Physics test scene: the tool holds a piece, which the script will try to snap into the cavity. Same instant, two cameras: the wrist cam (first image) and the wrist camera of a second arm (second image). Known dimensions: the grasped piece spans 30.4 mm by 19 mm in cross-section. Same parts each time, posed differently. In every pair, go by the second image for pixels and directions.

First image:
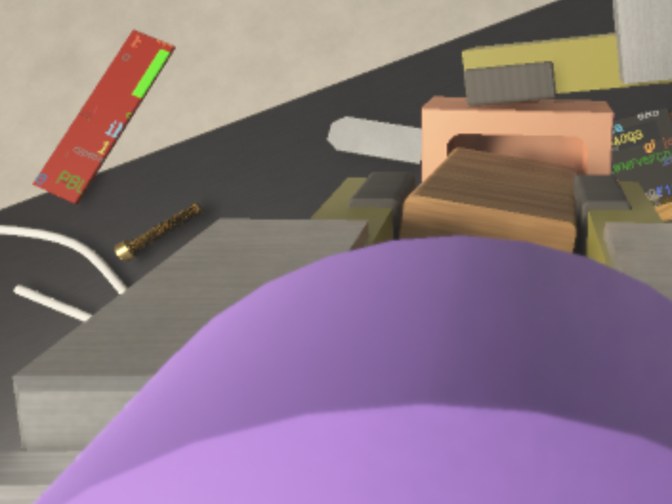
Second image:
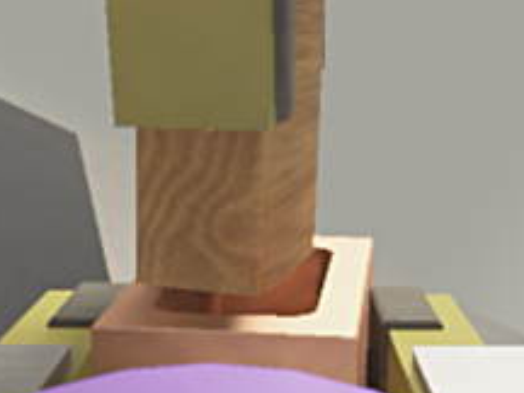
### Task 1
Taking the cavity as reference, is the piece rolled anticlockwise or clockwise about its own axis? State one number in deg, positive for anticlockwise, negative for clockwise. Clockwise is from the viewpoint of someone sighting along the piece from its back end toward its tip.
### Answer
-8
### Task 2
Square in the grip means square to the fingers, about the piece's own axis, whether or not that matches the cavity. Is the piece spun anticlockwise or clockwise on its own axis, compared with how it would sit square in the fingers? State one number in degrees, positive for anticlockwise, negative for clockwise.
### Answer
-8
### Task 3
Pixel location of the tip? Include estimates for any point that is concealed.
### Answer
(232, 264)
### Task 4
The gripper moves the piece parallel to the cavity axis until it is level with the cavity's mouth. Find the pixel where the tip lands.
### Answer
(232, 271)

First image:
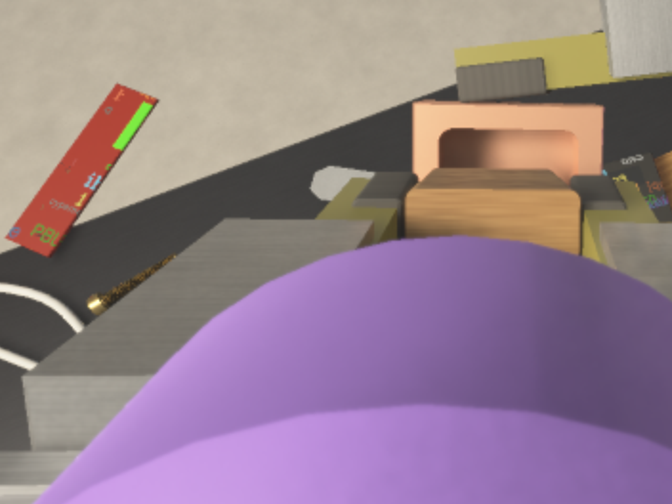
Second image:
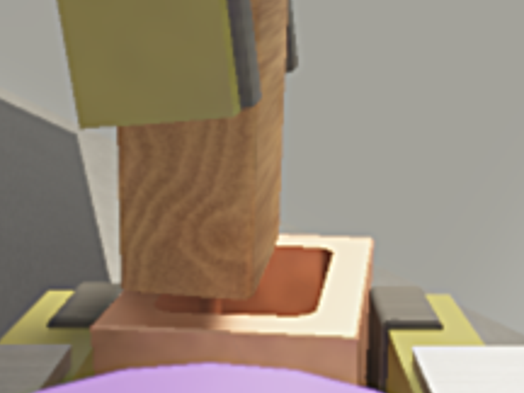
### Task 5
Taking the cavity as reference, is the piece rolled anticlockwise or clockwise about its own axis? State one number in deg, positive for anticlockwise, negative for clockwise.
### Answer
0
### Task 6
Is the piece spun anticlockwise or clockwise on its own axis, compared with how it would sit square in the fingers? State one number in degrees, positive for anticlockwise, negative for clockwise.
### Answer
0
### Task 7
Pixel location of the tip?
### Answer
(206, 259)
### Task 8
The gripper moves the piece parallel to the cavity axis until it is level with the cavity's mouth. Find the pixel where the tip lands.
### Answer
(206, 265)
